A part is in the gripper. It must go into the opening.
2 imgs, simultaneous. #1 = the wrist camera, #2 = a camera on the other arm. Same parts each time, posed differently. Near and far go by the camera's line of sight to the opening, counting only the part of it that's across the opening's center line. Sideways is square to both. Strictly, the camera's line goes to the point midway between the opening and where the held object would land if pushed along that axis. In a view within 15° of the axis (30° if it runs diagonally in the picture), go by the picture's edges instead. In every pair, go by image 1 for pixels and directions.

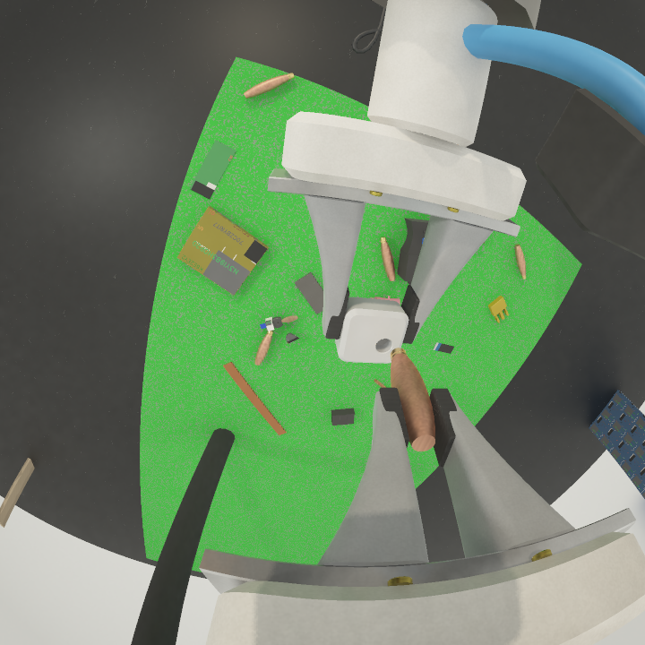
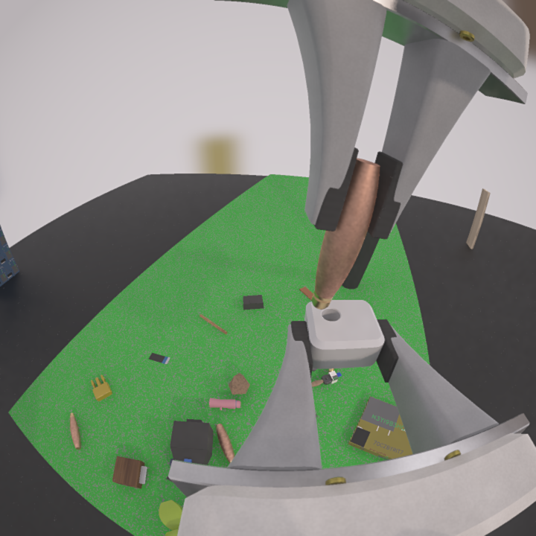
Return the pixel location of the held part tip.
(397, 353)
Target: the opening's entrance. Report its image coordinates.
(384, 346)
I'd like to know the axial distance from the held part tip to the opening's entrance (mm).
5.7 mm

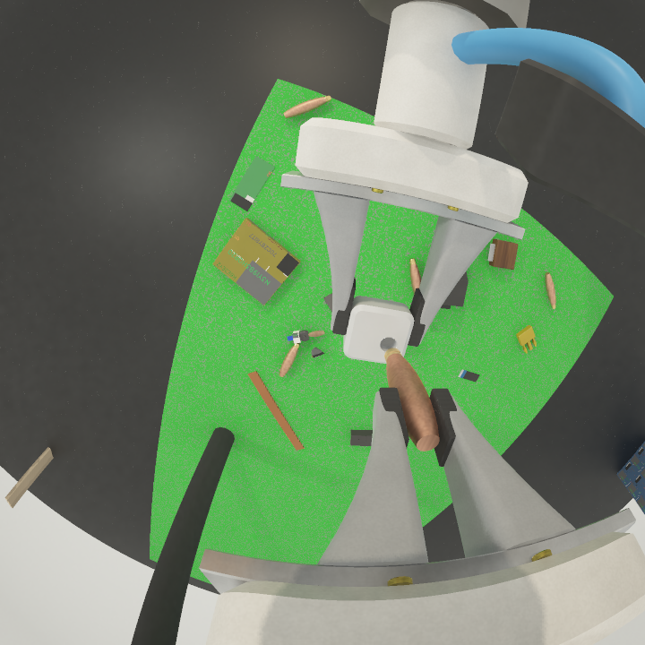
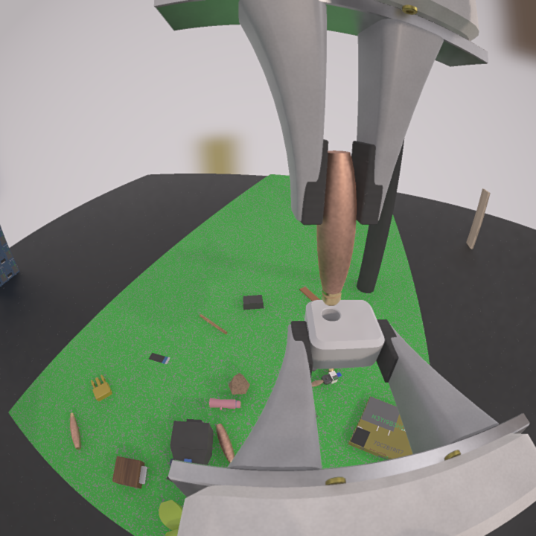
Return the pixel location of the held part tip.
(391, 353)
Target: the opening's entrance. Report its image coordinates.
(388, 345)
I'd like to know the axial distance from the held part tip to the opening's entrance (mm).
7.0 mm

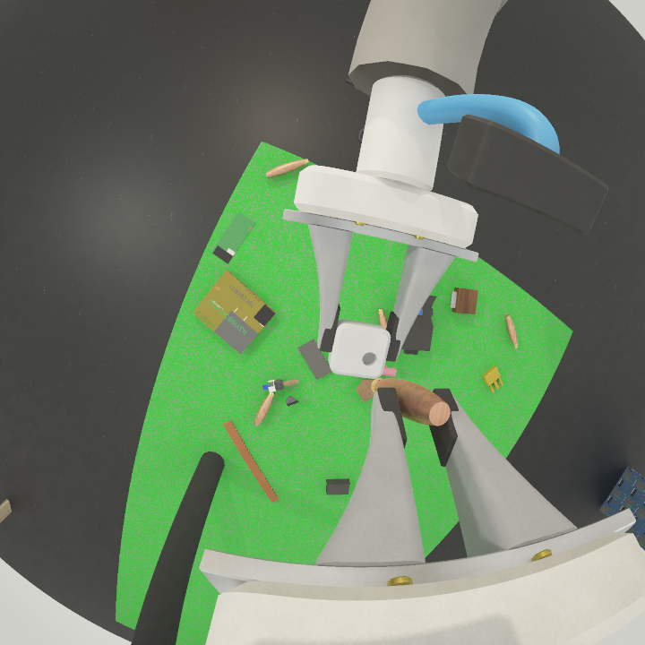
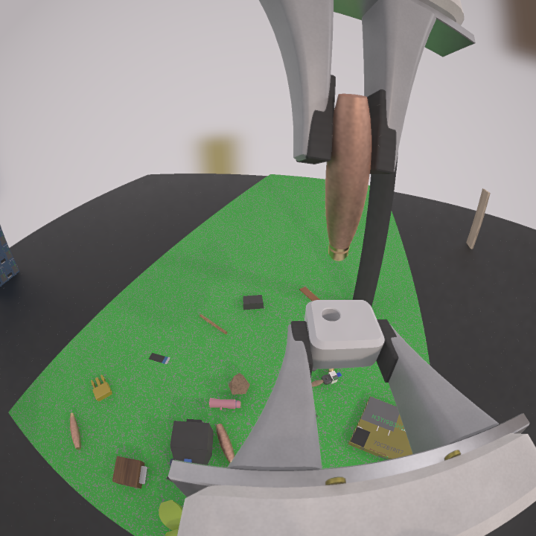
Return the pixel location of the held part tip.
(377, 385)
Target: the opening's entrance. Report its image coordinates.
(369, 359)
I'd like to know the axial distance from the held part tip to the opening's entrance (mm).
27.5 mm

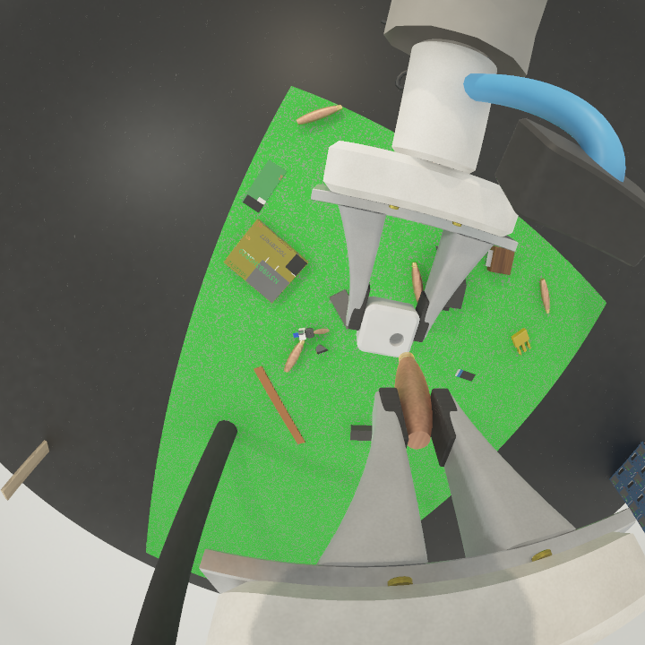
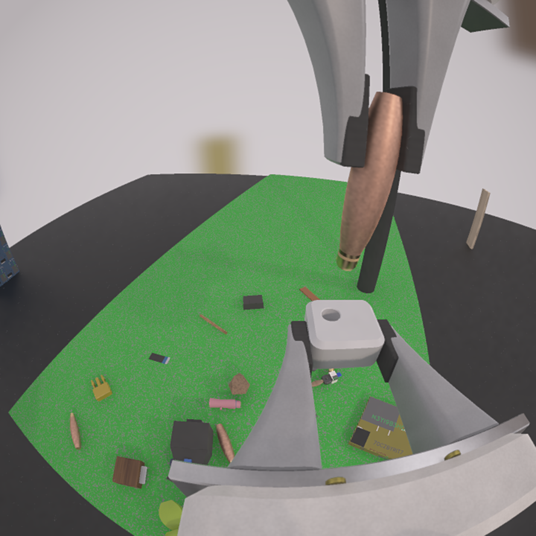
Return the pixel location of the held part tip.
(406, 357)
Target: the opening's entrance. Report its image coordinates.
(396, 340)
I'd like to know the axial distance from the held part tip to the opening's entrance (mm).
28.5 mm

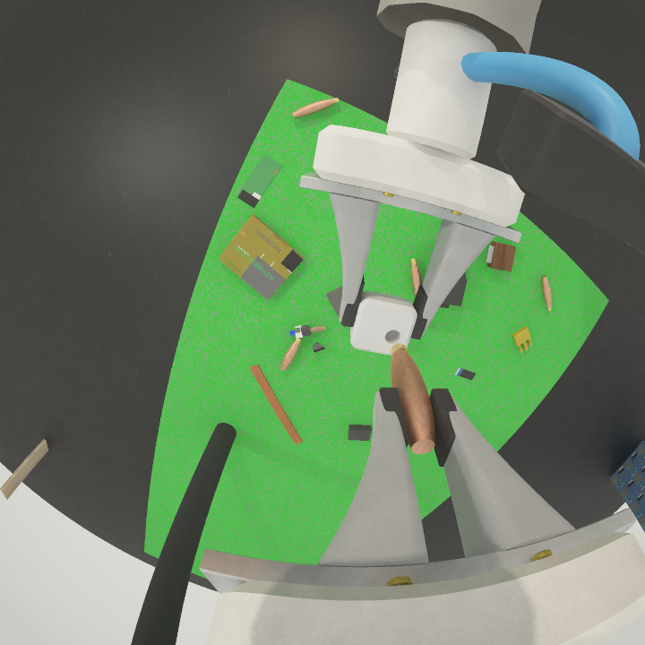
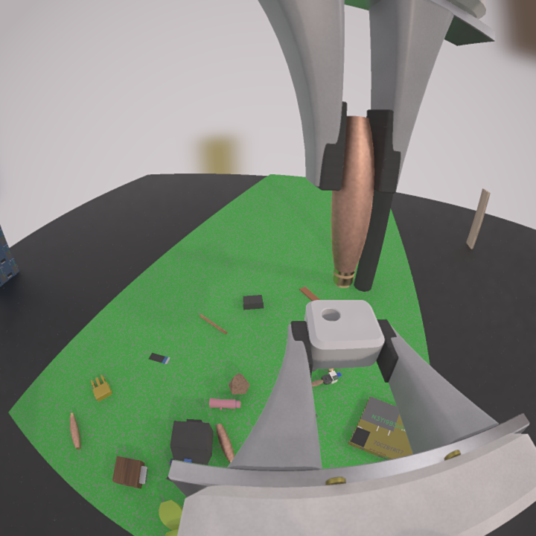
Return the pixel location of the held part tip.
(397, 348)
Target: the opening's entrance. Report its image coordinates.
(393, 337)
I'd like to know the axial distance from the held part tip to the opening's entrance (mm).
19.6 mm

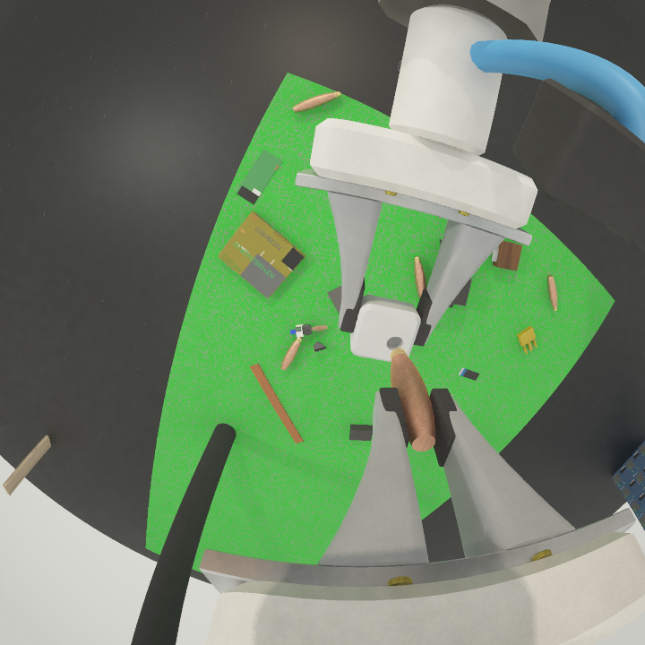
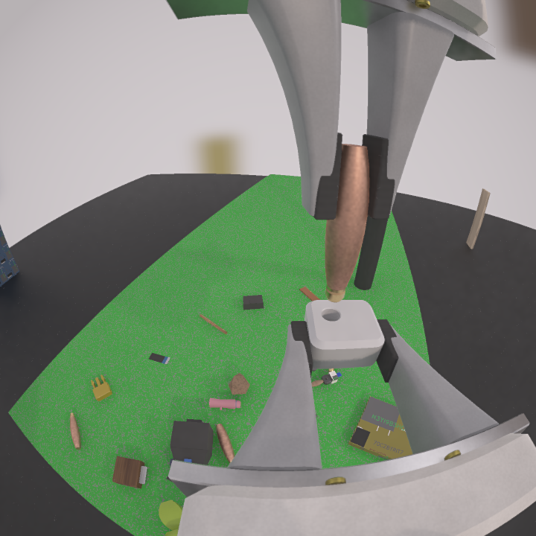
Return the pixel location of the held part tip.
(397, 353)
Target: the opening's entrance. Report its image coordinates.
(395, 344)
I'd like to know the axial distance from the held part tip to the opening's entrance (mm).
9.7 mm
